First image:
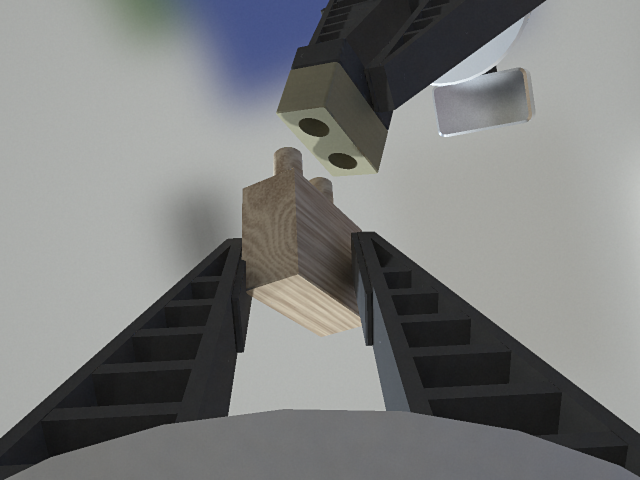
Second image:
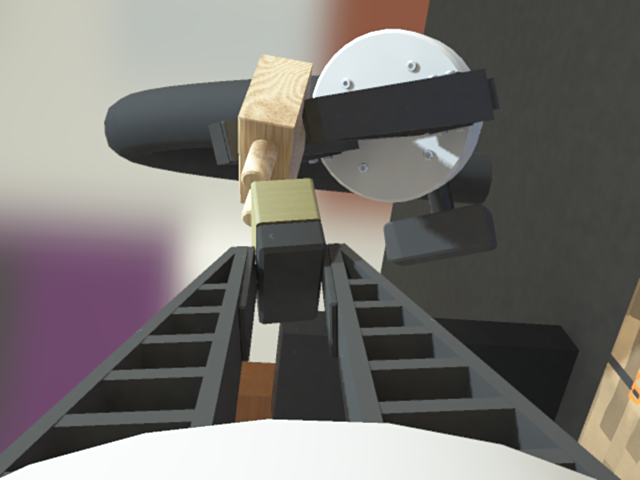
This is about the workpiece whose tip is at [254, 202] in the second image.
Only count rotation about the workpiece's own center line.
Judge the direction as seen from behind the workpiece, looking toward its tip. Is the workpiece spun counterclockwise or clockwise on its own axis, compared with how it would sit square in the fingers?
Counterclockwise

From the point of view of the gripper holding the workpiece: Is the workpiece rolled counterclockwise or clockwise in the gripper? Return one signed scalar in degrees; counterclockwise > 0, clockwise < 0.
30
